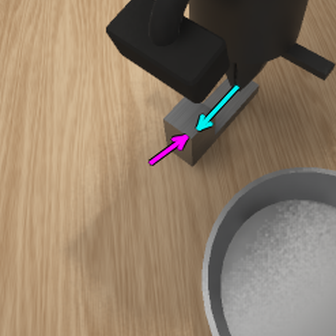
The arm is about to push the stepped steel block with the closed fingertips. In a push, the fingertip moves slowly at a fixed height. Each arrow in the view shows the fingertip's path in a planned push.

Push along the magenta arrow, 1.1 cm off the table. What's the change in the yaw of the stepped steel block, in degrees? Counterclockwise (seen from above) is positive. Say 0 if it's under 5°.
0
